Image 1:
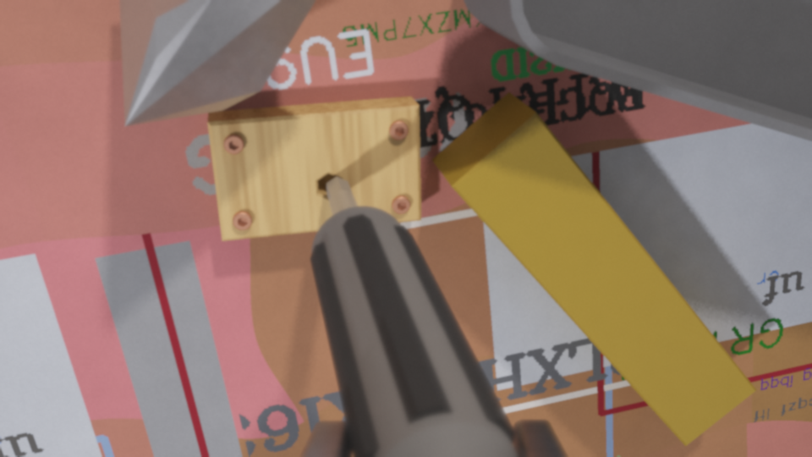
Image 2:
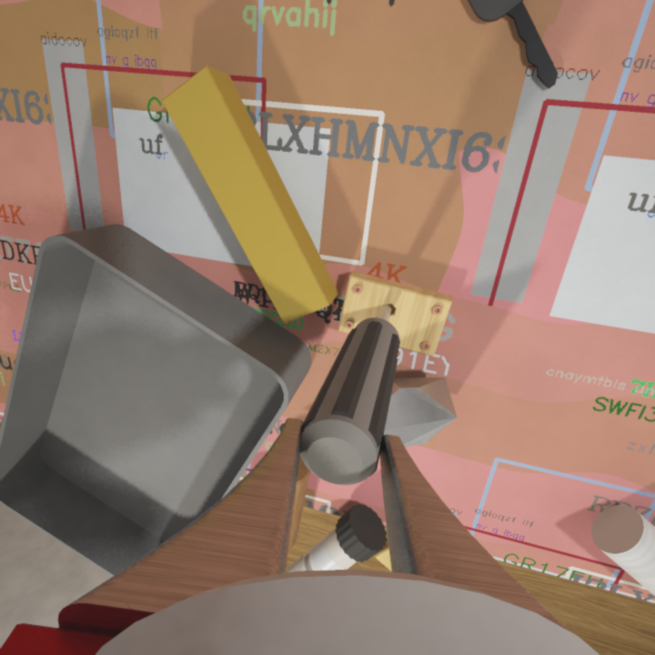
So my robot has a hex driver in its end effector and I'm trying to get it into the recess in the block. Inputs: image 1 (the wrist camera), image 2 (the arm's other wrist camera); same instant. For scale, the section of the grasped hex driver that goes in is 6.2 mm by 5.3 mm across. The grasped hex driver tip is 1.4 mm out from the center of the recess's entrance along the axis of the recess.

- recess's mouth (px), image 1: [329, 186]
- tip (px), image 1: [337, 187]
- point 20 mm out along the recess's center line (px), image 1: [339, 216]
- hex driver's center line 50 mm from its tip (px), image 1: [369, 276]
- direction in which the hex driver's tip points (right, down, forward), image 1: [-0.20, -0.38, 0.91]
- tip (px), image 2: [385, 310]
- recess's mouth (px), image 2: [389, 310]
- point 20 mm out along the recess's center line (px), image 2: [384, 324]
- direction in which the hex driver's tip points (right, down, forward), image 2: [0.24, -0.36, 0.90]
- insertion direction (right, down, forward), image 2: [0.24, -0.36, 0.90]
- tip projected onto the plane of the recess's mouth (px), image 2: [386, 309]
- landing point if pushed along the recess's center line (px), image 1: [336, 185]

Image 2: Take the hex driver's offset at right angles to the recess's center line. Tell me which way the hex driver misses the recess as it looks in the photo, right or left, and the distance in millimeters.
Left, 2 millimeters

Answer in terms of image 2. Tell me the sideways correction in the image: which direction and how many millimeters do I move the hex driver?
Right, 2 mm

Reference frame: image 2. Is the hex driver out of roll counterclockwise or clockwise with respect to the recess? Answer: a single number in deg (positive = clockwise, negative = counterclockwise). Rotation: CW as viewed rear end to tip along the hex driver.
0

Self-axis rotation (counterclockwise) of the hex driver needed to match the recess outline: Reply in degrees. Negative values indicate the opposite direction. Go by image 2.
0

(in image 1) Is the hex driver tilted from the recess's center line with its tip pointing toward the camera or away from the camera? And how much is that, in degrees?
0°
